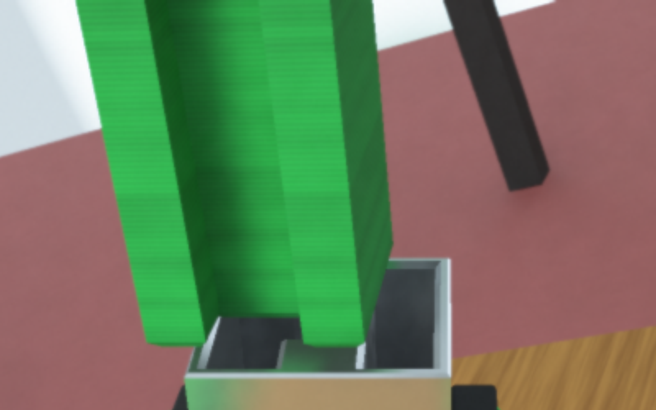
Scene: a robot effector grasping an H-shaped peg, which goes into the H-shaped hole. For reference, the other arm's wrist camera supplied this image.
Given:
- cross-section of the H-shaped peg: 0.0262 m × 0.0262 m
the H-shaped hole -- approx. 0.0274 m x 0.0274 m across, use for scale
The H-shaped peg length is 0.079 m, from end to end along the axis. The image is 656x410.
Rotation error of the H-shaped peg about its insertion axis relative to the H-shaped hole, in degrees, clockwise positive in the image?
+6
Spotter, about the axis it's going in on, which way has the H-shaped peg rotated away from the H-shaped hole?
Clockwise
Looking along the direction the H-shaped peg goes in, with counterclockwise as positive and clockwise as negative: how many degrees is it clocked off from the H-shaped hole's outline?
-6°
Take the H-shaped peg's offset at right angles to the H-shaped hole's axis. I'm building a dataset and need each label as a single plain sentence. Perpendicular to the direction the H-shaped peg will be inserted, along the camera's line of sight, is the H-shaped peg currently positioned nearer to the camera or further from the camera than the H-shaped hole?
It is positioned nearer to the camera.
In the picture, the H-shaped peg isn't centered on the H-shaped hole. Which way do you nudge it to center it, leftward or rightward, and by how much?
Rightward, 6.1 mm
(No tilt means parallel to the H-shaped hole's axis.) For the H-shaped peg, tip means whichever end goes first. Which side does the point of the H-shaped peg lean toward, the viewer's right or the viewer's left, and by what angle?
The viewer's right, 3°
